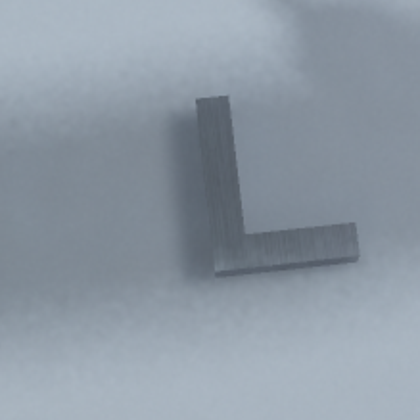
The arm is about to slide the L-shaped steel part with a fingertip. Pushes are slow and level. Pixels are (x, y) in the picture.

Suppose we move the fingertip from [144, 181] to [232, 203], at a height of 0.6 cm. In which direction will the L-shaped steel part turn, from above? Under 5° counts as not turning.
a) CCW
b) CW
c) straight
c
